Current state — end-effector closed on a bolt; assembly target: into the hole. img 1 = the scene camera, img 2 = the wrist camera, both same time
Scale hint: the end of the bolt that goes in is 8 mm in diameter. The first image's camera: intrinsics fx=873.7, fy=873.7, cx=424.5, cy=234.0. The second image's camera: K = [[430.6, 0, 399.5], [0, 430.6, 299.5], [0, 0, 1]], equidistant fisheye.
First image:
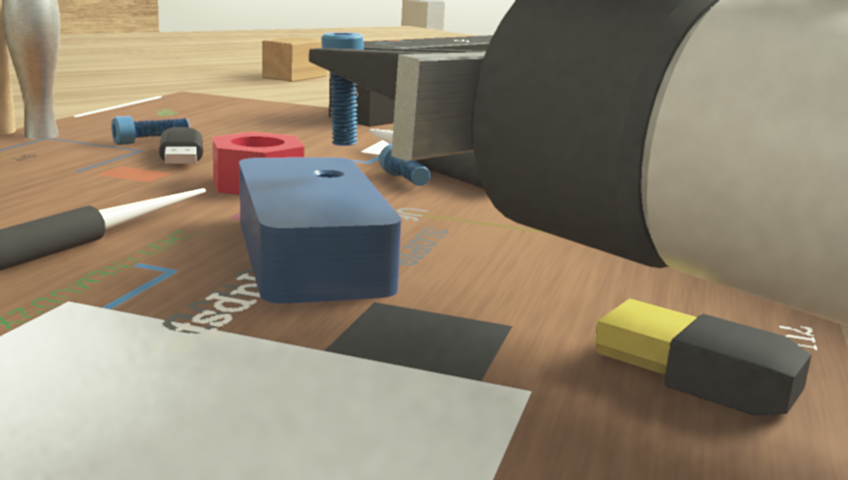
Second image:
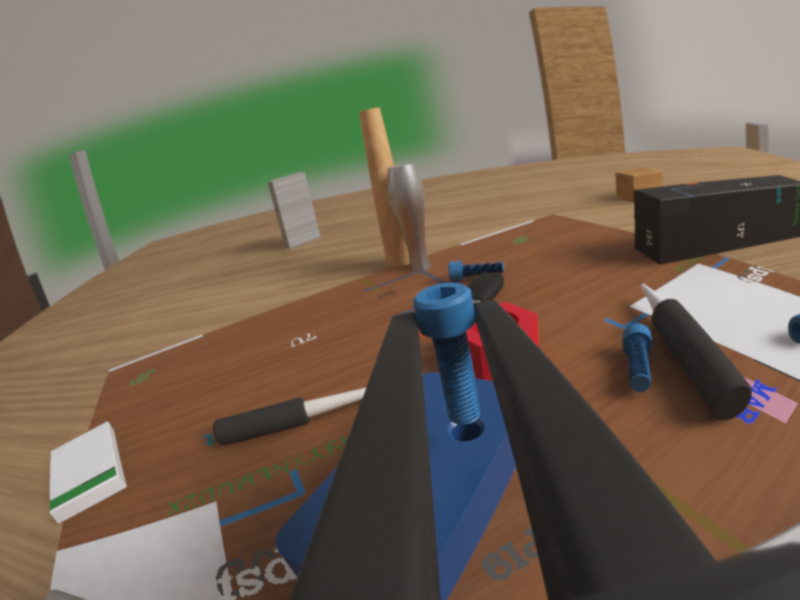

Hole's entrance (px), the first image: (328,173)
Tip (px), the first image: (344,143)
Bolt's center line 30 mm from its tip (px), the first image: (342,43)
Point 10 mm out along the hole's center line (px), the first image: (328,142)
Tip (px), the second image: (464,415)
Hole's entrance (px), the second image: (465,428)
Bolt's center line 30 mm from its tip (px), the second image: (443,304)
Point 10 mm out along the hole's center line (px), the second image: (461,400)
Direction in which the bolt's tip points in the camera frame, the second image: [0.22, 0.90, 0.37]
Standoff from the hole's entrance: 11.0 mm
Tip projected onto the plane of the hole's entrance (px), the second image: (468,447)
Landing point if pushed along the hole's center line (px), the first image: (343,178)
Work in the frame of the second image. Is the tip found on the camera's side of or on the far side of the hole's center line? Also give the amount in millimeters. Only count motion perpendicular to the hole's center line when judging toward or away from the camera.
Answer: Camera's side, 7.4 mm
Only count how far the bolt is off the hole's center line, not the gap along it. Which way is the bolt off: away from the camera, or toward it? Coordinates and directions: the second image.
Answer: toward
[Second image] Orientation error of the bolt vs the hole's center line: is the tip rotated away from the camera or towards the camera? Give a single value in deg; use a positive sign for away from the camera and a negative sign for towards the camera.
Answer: -2
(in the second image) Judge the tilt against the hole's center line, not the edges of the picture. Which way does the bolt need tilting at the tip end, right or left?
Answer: Left
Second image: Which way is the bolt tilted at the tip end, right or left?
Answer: Right
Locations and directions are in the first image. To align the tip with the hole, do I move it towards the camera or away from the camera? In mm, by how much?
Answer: Away, 5.6 mm
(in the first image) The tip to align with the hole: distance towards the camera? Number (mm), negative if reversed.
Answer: -5.6
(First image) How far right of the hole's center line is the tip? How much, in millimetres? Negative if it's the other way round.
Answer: 4.8
